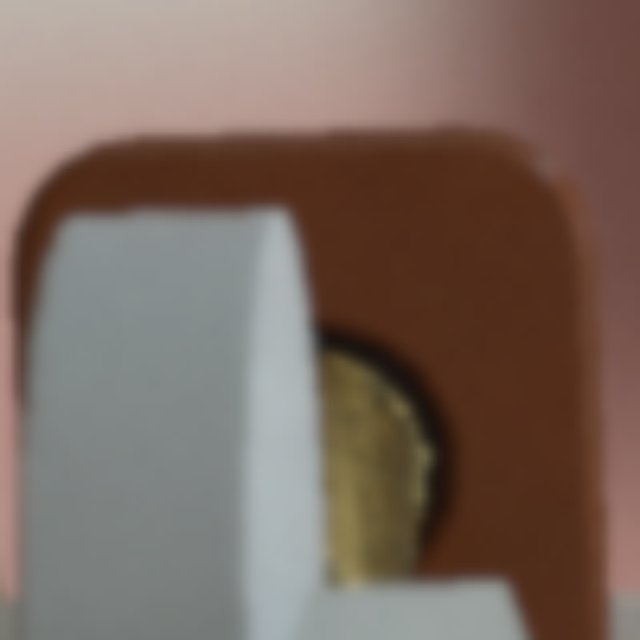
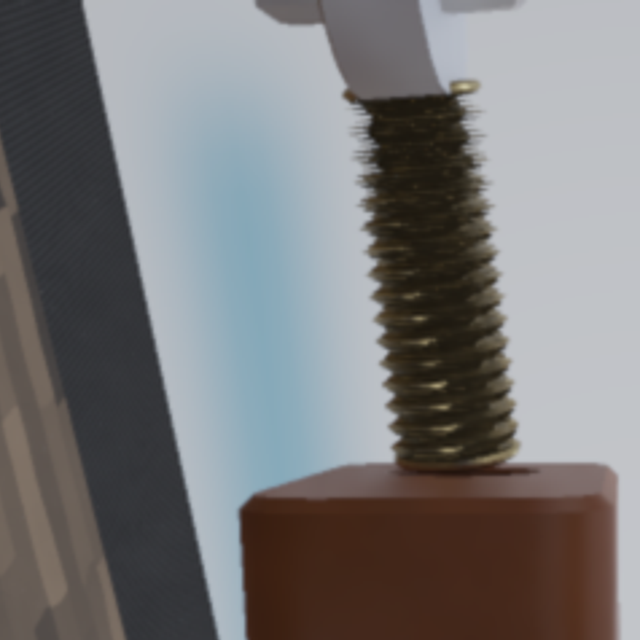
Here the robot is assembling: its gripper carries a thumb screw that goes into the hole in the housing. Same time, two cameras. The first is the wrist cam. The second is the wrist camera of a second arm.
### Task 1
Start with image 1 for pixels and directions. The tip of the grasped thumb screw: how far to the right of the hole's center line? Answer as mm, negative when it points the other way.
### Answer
-0.4

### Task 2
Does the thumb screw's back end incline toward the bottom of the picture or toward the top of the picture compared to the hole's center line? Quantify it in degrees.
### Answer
down, 11.7 degrees

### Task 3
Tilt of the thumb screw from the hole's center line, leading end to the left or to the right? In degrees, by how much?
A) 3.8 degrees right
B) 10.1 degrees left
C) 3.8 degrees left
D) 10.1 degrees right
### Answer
A

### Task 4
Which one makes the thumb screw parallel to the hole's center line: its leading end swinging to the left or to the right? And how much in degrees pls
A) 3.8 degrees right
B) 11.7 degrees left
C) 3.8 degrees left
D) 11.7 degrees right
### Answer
C
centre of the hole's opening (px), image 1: [313, 468]
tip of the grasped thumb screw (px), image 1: [302, 468]
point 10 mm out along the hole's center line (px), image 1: [309, 479]
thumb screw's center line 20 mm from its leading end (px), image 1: [253, 610]
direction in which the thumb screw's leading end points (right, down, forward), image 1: [-0.03, -0.22, 0.97]
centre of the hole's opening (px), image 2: [463, 471]
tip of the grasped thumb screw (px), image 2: [457, 457]
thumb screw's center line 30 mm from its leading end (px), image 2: [404, 28]
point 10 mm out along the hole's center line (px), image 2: [460, 337]
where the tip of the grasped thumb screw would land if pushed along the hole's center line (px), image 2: [458, 471]
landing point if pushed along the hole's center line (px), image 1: [302, 467]

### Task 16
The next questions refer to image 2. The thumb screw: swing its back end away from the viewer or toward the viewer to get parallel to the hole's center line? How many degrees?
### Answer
away, 11.0 degrees

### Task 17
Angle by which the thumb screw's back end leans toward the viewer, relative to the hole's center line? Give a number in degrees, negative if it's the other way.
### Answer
11.0
